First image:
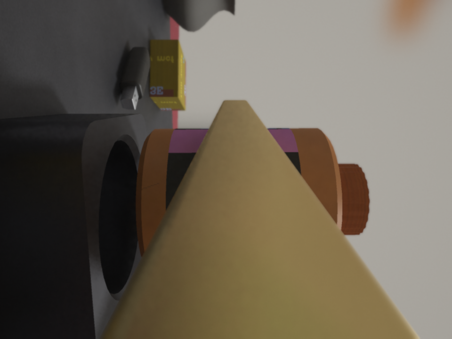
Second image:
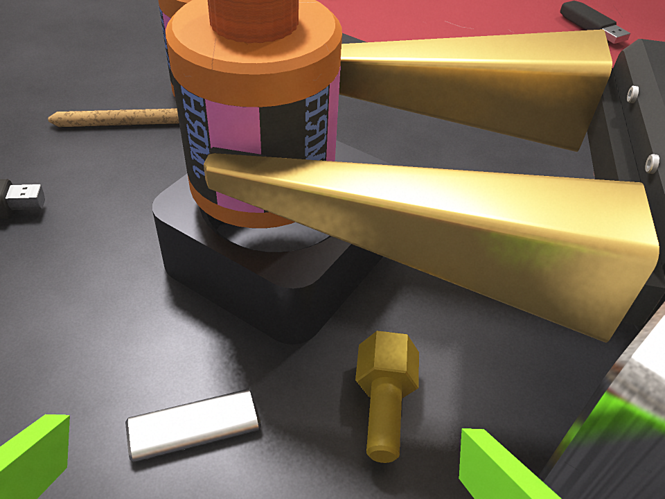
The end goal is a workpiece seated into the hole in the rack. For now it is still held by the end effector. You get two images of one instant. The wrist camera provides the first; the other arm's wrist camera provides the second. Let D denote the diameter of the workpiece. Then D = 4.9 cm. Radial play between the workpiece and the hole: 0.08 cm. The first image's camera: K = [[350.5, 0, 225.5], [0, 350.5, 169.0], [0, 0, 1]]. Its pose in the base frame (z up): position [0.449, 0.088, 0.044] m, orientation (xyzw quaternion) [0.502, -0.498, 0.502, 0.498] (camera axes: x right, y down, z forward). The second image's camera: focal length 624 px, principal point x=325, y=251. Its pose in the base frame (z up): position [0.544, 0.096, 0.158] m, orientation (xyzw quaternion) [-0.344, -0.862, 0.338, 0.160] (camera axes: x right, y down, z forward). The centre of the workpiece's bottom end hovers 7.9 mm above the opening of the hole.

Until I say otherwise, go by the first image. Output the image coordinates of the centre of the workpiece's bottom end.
x=152, y=200
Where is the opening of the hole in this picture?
x=127, y=215
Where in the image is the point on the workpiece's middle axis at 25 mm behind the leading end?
x=224, y=199
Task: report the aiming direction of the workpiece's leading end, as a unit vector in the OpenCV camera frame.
[-1.00, 0.01, -0.01]
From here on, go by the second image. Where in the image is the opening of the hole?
x=276, y=196
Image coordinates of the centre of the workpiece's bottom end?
x=262, y=183
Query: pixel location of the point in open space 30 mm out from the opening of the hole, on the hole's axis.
x=275, y=126
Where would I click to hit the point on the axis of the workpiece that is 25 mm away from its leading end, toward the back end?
x=259, y=121
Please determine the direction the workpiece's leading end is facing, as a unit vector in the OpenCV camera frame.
[-0.04, 0.69, 0.72]
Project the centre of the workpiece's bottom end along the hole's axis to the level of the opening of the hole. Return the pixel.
x=262, y=200
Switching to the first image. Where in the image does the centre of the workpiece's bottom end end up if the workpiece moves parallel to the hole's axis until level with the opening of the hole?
x=129, y=200
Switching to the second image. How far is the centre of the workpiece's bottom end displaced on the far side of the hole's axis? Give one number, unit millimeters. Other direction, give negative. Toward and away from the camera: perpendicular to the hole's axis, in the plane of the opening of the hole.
-1.7
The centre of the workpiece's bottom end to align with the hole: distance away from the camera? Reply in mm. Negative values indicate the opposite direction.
1.7
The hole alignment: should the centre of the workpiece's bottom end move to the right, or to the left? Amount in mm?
4.9 mm right
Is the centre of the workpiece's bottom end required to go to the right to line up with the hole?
yes
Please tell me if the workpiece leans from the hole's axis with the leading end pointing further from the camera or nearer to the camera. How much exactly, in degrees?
0°
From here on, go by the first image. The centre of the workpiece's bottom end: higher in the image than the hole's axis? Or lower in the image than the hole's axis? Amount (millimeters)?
5.0 mm higher
